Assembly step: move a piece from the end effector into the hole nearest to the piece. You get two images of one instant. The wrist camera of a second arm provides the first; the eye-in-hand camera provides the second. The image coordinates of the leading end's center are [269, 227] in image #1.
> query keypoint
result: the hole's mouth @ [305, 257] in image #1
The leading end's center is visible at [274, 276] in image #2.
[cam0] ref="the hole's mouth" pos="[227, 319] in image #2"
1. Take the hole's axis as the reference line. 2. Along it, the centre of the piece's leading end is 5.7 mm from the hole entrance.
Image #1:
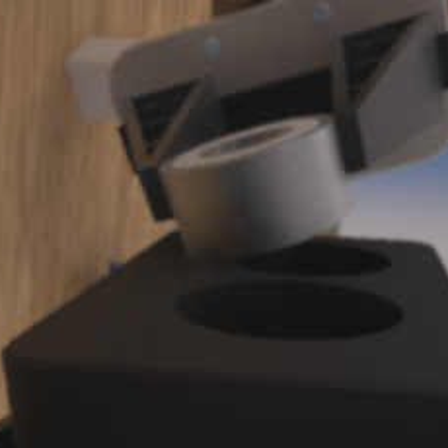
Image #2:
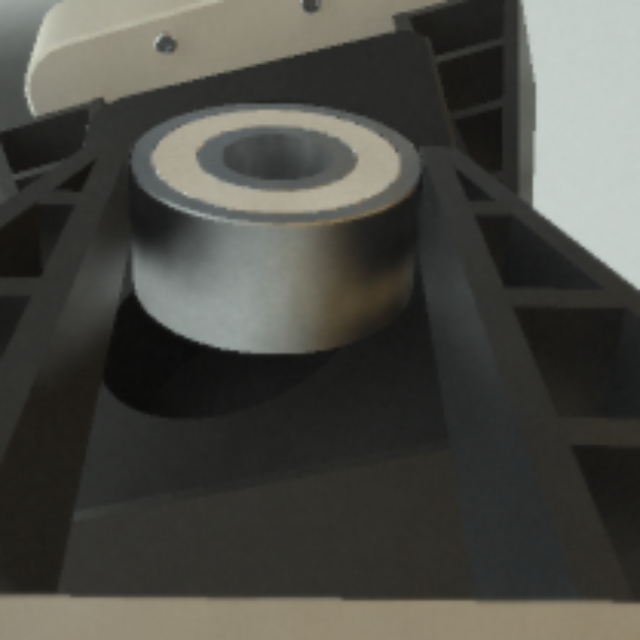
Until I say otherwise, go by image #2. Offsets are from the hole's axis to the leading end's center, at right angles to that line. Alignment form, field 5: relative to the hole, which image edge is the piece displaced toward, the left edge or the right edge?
Right edge

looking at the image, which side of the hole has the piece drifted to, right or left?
right

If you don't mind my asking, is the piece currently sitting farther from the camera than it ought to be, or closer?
closer

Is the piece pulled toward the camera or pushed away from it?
pulled

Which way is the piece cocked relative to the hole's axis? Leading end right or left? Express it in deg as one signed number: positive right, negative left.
-18

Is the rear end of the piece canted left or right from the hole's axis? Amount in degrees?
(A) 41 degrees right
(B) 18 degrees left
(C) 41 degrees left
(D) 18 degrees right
D

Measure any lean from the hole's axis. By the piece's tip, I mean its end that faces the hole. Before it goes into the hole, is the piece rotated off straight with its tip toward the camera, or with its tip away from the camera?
It's rotated with its tip toward the camera.
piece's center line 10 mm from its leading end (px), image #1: [255, 178]
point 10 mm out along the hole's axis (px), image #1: [308, 208]
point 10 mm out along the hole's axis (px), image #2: [205, 262]
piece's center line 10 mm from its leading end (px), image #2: [275, 208]
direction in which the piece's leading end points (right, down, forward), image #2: [-0.04, 0.87, 0.50]
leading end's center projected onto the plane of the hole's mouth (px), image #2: [285, 308]
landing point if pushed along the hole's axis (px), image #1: [268, 254]
